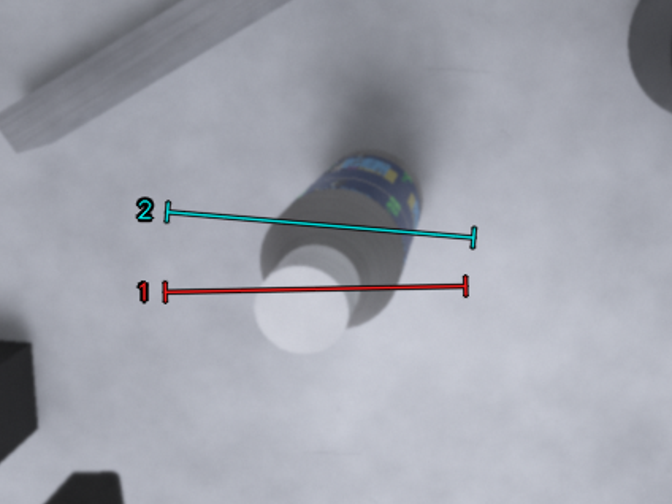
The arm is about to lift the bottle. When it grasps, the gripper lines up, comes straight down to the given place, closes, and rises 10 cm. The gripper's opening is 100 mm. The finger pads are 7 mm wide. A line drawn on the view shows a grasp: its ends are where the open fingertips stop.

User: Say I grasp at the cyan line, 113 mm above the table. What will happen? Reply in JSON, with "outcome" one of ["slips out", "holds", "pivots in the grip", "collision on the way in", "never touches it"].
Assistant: {"outcome": "slips out"}
